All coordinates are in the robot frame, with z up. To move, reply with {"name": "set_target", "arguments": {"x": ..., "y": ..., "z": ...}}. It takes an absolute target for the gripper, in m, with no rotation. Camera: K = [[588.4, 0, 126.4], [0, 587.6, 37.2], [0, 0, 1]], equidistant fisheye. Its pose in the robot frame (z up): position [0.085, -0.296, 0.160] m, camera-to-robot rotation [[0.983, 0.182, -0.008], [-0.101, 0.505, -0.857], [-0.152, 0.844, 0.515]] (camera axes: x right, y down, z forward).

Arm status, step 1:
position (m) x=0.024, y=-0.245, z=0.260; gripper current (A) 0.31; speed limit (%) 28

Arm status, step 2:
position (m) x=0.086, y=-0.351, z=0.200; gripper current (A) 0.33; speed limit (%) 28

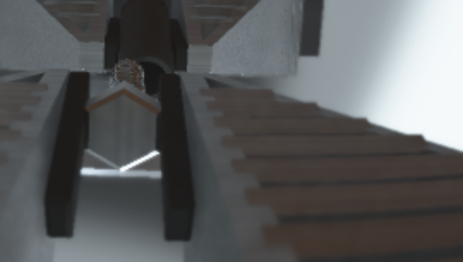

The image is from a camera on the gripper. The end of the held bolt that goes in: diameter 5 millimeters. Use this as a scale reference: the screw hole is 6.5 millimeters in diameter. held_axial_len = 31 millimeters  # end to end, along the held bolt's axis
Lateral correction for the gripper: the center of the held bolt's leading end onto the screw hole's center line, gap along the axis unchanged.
{"name": "set_target", "arguments": {"x": 0.089, "y": -0.351, "z": 0.201}}
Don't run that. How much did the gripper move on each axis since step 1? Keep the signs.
x=0.062, y=-0.106, z=-0.060
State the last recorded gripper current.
0.33 A
